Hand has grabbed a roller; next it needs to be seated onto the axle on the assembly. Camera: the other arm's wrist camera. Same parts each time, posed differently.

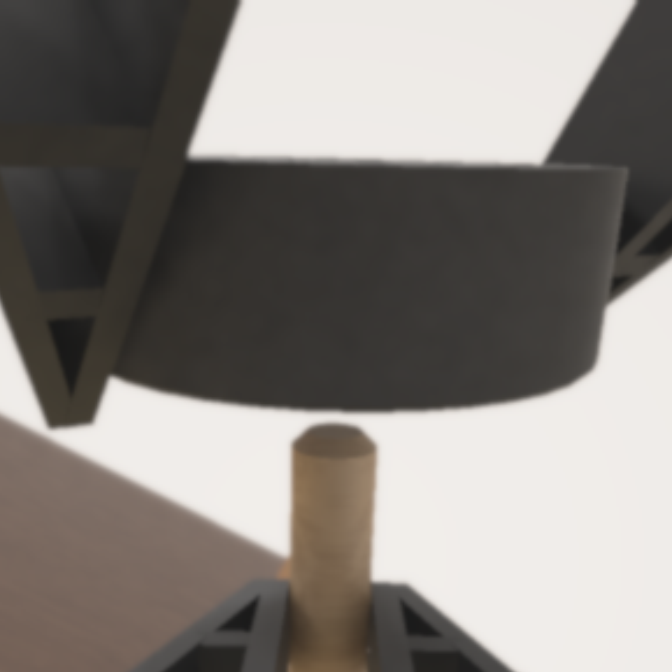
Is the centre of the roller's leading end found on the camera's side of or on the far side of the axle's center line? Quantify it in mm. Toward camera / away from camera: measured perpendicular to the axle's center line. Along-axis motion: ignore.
0.0 mm
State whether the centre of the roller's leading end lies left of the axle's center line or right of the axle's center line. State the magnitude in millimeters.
0.0 mm
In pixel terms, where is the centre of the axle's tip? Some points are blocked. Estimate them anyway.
(334, 430)

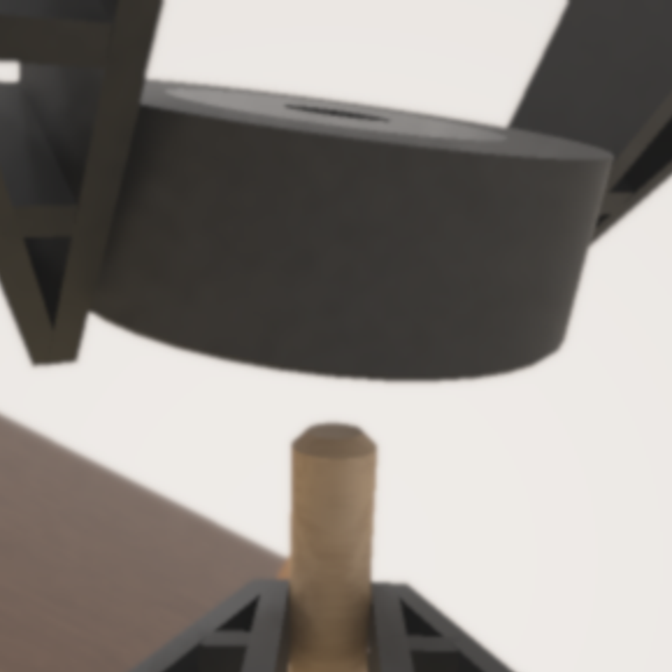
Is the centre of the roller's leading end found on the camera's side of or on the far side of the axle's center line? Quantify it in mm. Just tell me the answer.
Far side, 3.9 mm
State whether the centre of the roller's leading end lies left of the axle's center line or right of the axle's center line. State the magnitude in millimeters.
Left, 2.5 mm
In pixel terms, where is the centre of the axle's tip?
(334, 430)

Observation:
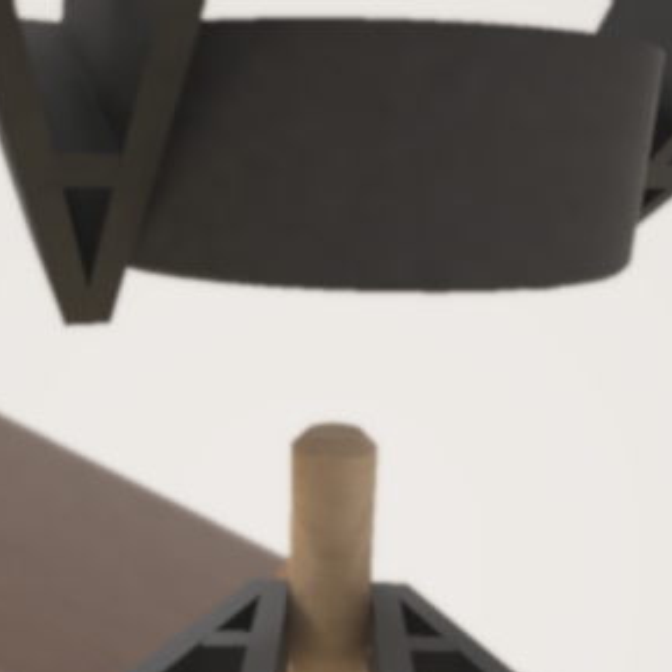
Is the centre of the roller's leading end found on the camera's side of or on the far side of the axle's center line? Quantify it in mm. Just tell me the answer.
Far side, 1.7 mm
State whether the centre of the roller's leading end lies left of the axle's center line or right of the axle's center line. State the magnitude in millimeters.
Right, 2.2 mm
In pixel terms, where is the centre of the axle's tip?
(334, 430)

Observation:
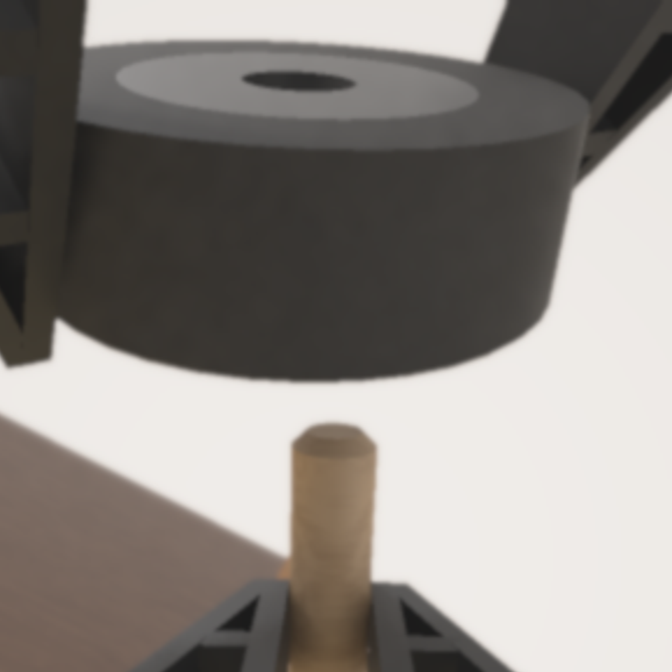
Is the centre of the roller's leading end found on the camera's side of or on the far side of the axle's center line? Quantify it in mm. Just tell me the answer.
Far side, 2.7 mm
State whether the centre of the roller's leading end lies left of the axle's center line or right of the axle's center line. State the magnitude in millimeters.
Left, 4.9 mm
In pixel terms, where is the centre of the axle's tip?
(334, 430)

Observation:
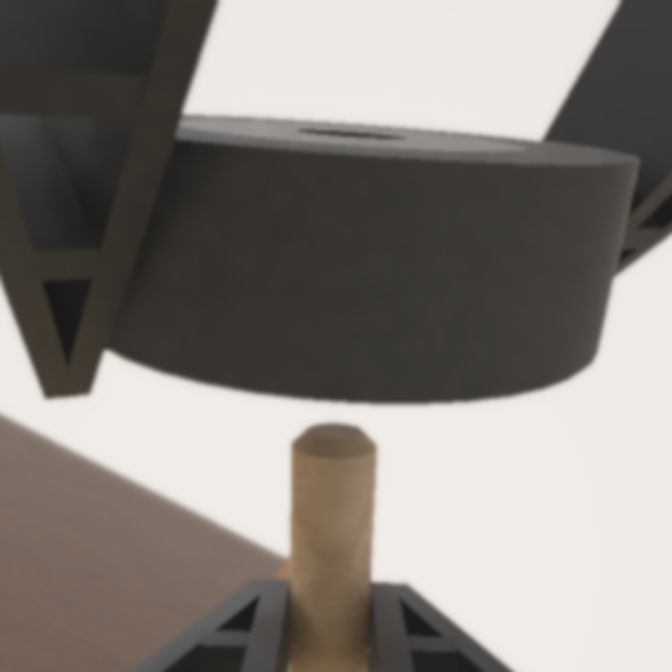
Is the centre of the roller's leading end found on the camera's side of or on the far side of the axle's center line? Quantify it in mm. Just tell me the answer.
Far side, 0.2 mm
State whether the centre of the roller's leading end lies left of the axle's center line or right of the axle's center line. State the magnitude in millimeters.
Left, 0.1 mm
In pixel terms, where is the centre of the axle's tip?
(334, 430)

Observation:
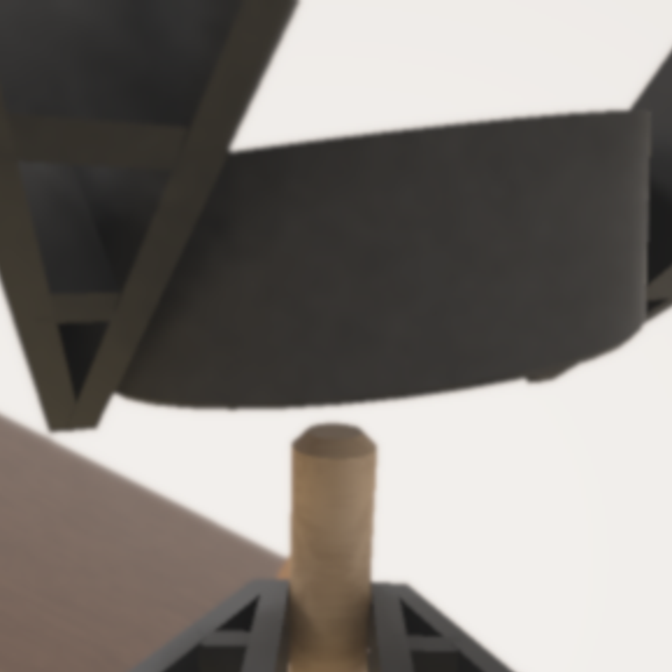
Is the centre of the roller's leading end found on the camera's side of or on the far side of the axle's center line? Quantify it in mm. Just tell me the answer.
Camera's side, 4.2 mm
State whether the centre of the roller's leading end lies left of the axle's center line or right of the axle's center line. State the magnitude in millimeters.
Right, 3.0 mm
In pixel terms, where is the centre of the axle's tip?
(334, 430)

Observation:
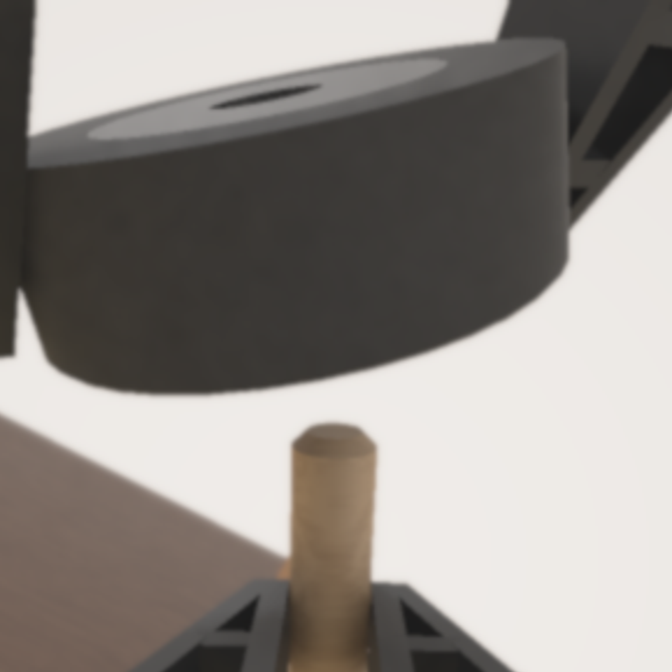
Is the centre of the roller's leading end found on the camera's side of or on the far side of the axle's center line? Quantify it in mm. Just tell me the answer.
Camera's side, 0.5 mm
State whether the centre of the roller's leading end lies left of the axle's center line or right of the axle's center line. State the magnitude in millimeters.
Left, 3.9 mm
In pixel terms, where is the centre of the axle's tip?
(334, 430)

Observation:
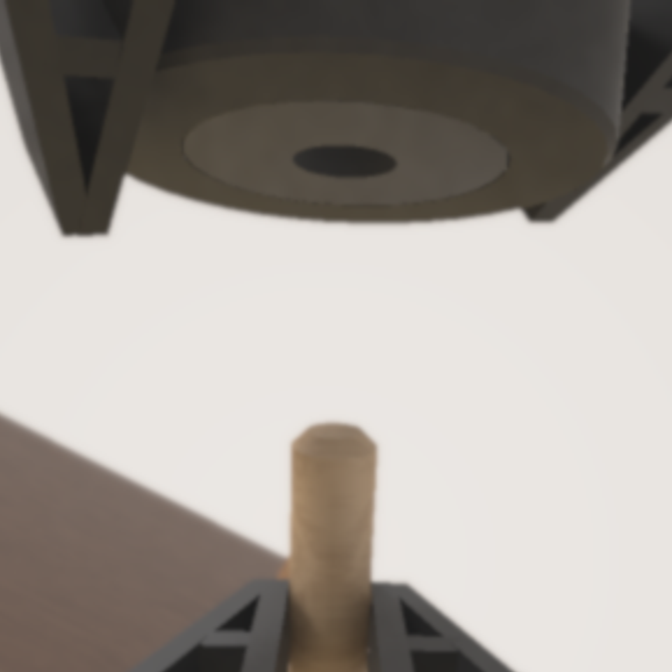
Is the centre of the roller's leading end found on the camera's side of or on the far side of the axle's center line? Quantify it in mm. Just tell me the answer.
Far side, 5.0 mm
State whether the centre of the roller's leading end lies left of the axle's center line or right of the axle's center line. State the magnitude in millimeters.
Right, 0.2 mm
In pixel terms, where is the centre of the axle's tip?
(334, 430)
